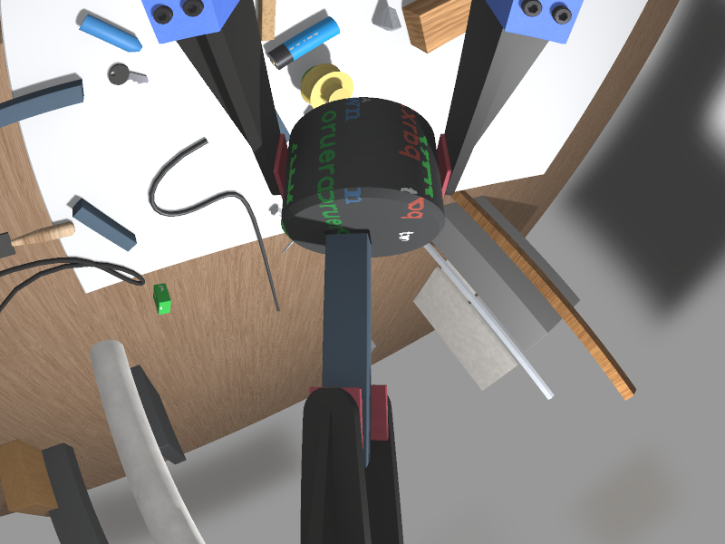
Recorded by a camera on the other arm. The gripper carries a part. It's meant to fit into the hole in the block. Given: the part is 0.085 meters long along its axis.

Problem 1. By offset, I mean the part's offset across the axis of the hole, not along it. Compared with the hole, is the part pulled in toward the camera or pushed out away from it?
Pushed out
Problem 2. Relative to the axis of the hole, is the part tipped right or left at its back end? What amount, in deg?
left, 1 deg
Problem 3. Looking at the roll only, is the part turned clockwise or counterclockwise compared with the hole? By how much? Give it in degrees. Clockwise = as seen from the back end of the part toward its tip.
counterclockwise, 2 deg
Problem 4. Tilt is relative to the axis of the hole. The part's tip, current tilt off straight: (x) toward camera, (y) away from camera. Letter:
x
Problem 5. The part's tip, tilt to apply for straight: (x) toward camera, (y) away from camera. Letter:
y
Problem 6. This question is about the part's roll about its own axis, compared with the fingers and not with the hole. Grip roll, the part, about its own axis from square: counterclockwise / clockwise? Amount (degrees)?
clockwise, 20 deg
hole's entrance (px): (348, 238)
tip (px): (349, 240)
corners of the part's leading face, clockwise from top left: (325, 234), (367, 233), (371, 246), (333, 247)
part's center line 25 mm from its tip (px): (348, 303)
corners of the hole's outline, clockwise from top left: (322, 230), (369, 228), (371, 245), (330, 246)
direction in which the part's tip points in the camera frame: [0.00, -0.97, 0.25]
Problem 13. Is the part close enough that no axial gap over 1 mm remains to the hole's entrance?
yes
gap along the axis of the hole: 0.0005 m
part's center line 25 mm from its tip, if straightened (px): (349, 303)
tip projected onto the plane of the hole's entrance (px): (349, 239)
